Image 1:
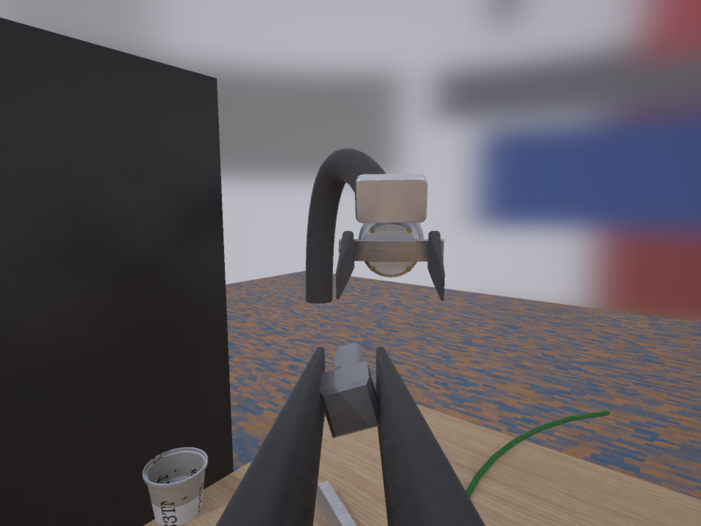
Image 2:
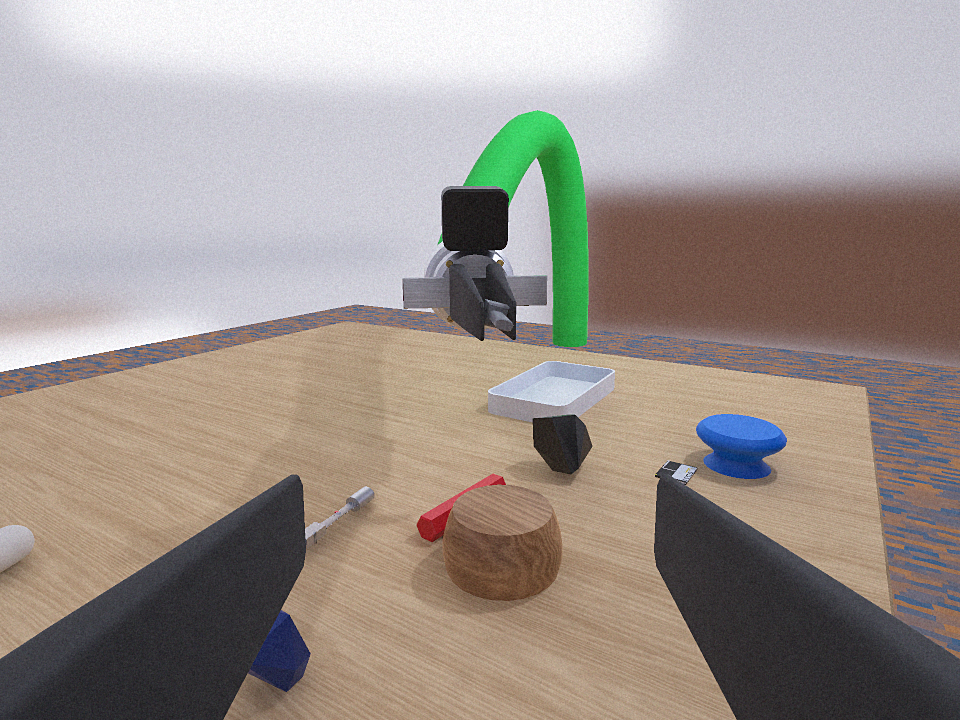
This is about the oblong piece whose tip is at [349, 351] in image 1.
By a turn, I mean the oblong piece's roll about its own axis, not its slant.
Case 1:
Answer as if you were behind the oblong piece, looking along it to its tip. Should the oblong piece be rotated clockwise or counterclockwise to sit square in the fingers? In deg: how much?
15.7° clockwise
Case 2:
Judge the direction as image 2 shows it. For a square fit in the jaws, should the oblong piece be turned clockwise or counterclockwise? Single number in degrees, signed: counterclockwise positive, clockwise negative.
15.7
